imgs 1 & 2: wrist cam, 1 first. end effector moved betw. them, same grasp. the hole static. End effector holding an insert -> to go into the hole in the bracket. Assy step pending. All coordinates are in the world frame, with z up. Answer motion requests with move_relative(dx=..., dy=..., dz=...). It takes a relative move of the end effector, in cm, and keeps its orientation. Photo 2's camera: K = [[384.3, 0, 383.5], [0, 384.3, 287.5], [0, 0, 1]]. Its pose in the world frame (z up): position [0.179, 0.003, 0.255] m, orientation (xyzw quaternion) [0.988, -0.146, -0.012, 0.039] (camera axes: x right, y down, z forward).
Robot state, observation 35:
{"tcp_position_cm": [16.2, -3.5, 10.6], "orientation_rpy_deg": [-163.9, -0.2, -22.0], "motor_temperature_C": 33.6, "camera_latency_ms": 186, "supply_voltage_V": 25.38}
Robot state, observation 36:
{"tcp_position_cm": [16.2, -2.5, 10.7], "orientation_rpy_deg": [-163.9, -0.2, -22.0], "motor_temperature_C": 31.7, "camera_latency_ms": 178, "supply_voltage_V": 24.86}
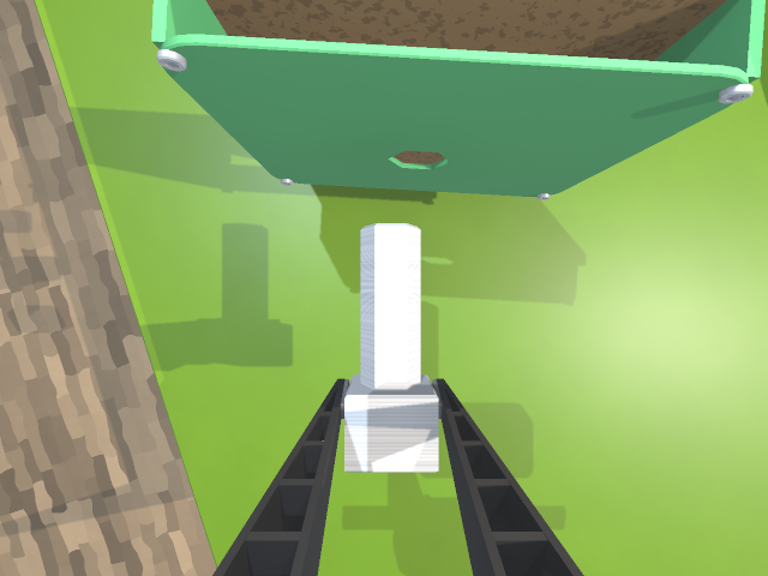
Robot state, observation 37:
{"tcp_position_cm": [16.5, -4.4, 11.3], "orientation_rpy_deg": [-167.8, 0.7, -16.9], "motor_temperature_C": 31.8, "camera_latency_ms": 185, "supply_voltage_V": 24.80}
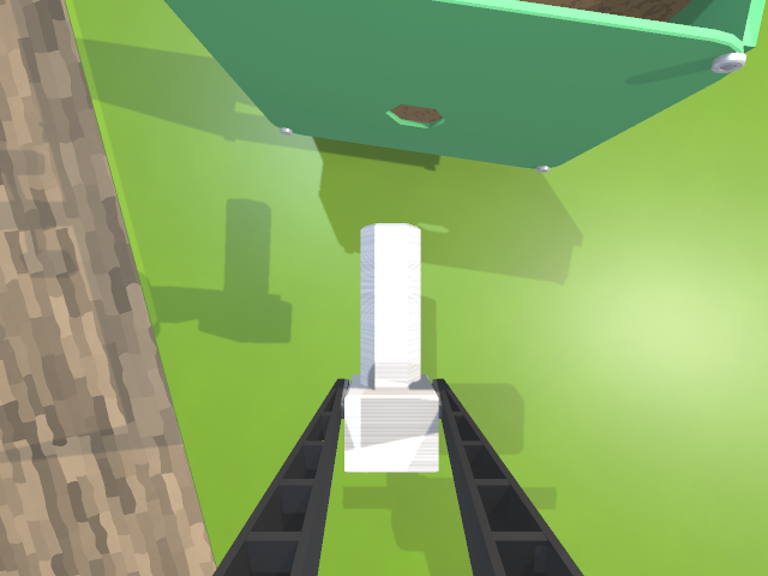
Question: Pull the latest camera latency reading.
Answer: 185 ms
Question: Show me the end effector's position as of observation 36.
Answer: [16.2, -2.5, 10.7]
